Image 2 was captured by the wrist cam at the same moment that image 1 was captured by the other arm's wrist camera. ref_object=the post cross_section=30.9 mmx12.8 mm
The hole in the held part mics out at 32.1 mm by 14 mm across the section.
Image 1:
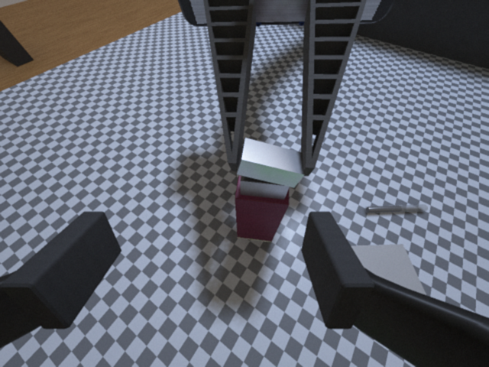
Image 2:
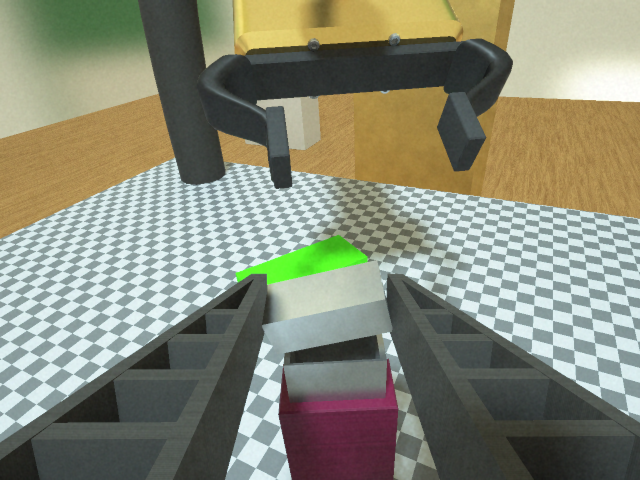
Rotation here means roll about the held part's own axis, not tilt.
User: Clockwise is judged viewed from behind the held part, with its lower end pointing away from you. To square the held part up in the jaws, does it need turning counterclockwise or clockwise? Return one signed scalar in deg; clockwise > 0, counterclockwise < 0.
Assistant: 1
